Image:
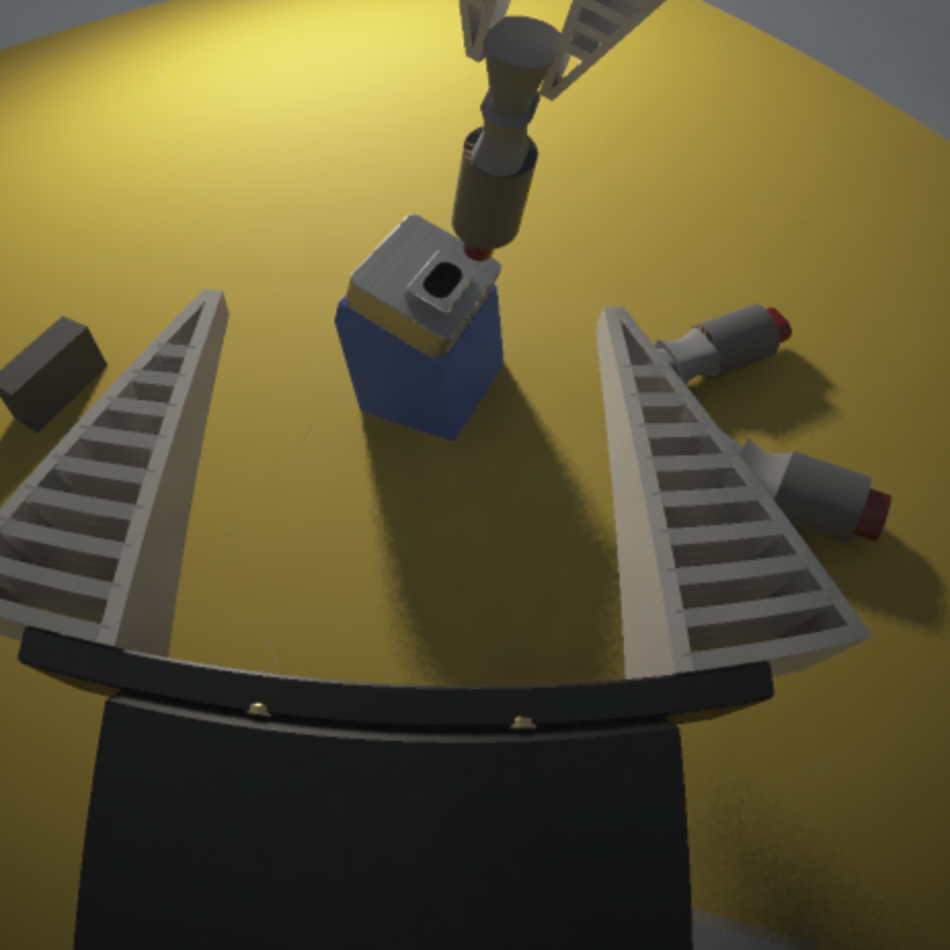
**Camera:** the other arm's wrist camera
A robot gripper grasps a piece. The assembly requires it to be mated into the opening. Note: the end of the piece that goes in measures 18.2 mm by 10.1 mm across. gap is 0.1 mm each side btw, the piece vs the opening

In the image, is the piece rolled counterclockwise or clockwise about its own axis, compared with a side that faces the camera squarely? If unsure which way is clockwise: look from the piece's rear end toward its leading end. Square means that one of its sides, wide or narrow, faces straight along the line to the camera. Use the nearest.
Clockwise

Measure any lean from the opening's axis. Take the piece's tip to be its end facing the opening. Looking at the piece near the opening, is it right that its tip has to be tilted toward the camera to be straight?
Yes

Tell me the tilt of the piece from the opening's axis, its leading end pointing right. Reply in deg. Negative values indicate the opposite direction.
7

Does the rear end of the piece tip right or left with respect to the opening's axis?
Left

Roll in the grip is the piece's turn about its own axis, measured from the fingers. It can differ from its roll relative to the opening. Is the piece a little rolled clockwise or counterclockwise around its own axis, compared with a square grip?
Counterclockwise

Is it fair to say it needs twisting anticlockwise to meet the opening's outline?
No

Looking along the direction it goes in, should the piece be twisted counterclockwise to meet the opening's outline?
No.
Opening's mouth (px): [443, 279]
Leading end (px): [481, 242]
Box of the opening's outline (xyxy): [423, 261, 462, 298]
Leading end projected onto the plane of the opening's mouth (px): [463, 283]
